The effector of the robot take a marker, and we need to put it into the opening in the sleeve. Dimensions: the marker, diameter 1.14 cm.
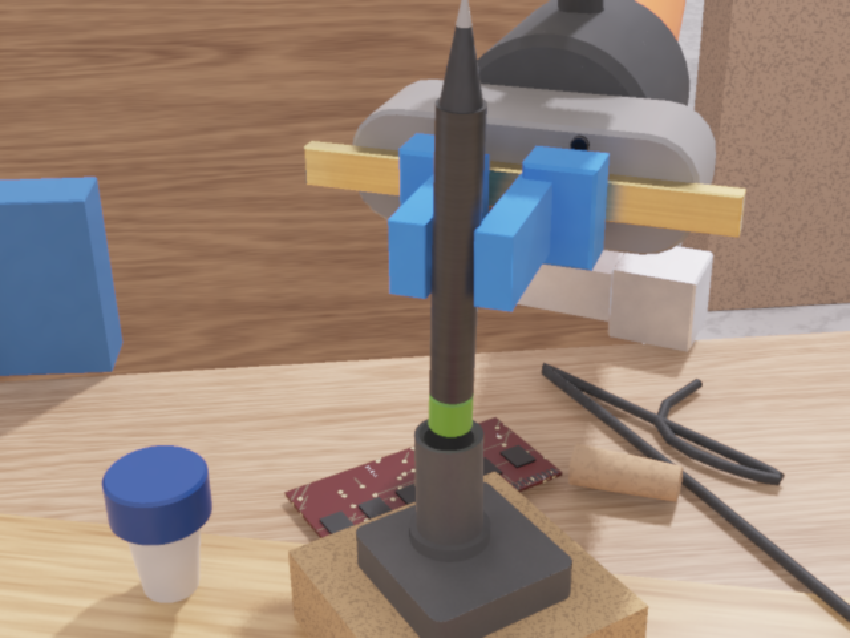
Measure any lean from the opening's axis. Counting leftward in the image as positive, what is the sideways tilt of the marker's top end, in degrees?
-2°

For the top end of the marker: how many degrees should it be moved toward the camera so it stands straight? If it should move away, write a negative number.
-5°

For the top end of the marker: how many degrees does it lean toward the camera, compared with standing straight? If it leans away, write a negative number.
+5°

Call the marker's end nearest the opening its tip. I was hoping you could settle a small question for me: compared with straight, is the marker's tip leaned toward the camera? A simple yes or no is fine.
No
